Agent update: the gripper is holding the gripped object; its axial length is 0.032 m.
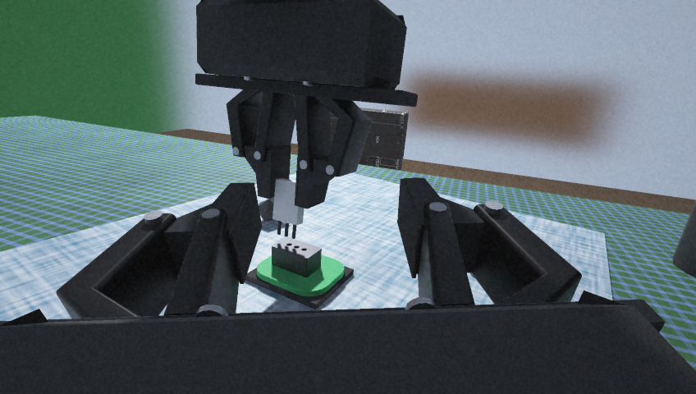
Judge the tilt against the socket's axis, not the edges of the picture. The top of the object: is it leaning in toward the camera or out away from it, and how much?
Out away from the camera, 9 degrees
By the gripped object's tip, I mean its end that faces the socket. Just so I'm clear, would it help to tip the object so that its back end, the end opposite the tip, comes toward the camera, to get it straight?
Yes
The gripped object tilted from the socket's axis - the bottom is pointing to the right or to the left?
Left
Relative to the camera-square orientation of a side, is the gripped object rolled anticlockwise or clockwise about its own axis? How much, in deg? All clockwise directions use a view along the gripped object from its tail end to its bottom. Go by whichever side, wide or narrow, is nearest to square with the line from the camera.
34 degrees clockwise
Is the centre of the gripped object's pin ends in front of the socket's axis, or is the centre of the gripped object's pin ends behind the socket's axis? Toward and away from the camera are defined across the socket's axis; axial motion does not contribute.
Behind
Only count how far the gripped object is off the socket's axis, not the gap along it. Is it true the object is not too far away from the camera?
No
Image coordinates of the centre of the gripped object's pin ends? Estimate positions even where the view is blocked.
(286, 236)
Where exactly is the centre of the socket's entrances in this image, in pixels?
(296, 246)
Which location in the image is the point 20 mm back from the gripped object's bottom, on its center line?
(289, 201)
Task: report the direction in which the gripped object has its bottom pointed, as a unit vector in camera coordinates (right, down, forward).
[-0.12, 0.98, 0.16]
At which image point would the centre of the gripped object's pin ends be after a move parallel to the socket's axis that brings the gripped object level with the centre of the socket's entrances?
(286, 242)
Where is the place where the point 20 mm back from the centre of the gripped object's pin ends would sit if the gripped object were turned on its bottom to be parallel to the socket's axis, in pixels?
(286, 202)
